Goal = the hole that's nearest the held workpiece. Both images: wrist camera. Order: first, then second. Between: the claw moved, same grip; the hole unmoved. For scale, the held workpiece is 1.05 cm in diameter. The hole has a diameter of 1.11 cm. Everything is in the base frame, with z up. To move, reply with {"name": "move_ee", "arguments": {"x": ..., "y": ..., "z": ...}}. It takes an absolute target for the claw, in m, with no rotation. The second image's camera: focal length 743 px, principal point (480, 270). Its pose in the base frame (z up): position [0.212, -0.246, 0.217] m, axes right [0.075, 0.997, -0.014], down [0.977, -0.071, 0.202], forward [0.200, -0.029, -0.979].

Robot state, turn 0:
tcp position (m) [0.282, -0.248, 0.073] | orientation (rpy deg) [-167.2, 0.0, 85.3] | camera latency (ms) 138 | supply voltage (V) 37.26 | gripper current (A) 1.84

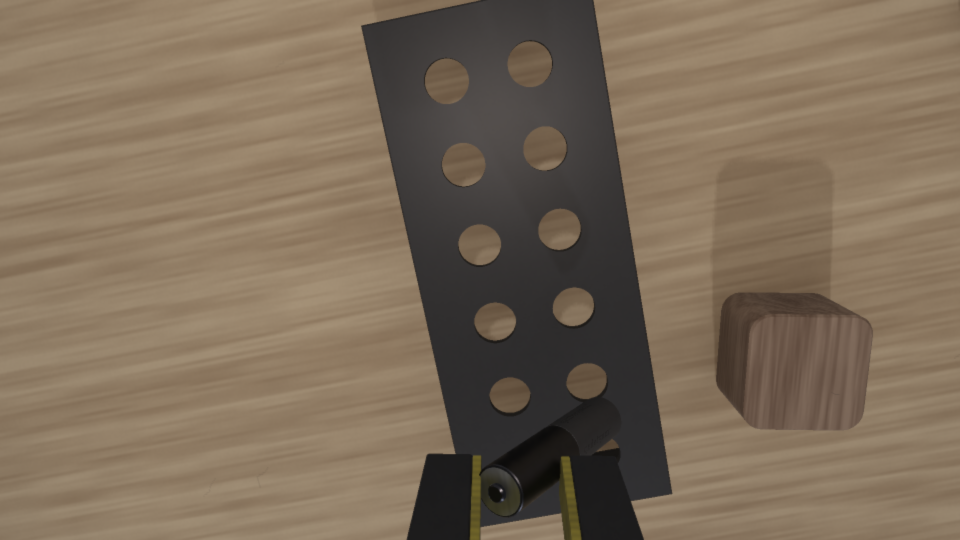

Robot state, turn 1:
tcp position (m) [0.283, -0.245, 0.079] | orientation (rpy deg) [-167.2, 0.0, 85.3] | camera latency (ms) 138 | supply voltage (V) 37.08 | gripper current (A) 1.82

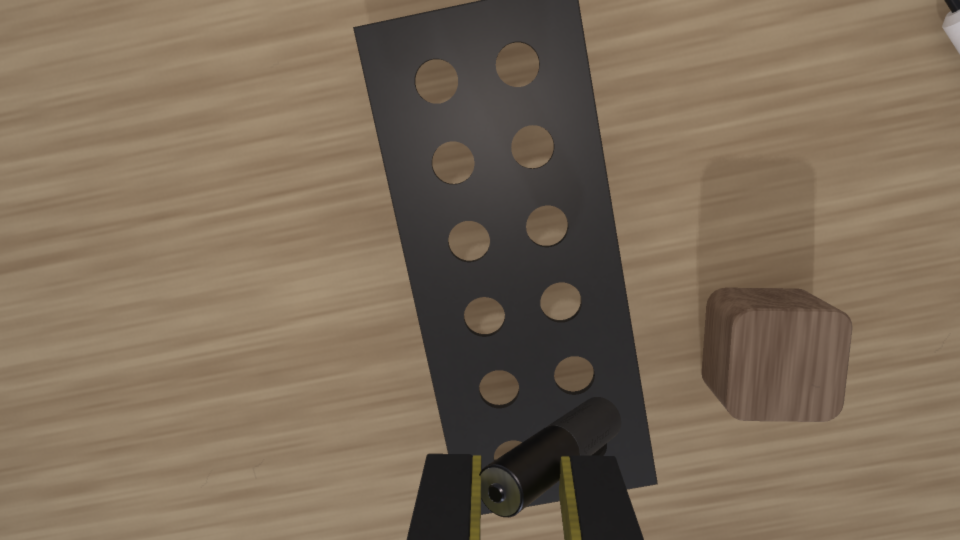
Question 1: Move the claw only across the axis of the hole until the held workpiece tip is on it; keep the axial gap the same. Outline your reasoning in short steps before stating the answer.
Now at [0.283, -0.245, 0.079]
Move by [0.000, -0.003, 0.000]
x: 0.283 + 0.000 = 0.283
y: -0.245 - 0.003 = -0.248
z: 0.079 + 0.000 = 0.079
Final answer: {"name": "move_ee", "arguments": {"x": 0.283, "y": -0.248, "z": 0.079}}
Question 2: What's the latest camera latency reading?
138 ms
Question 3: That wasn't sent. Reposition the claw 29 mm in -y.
{"name": "move_ee", "arguments": {"x": 0.283, "y": -0.274, "z": 0.079}}
